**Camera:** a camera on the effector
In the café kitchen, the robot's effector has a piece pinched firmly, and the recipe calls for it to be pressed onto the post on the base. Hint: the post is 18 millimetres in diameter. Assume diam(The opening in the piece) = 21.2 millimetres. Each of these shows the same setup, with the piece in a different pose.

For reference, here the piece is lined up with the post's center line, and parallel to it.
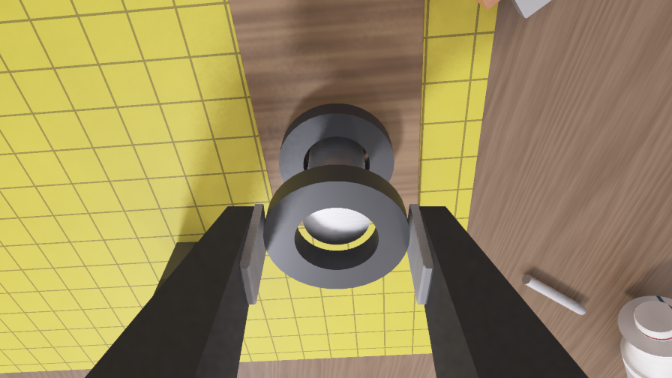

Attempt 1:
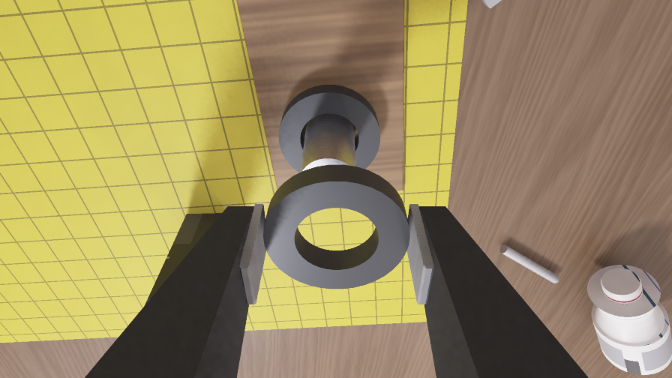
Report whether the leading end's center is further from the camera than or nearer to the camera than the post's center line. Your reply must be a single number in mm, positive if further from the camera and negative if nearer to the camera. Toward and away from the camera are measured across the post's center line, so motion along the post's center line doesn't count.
-2.2

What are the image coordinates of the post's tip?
[328, 183]

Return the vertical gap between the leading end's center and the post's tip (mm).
20.7

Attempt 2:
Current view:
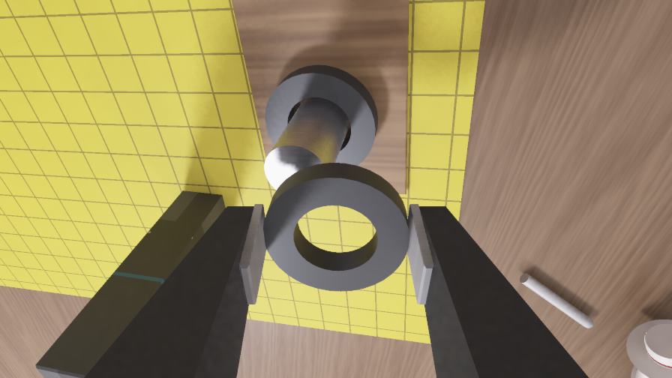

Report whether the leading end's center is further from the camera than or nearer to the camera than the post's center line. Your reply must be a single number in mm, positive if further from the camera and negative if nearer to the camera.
+3.7

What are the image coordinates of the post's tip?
[295, 173]

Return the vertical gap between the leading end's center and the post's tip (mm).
7.8
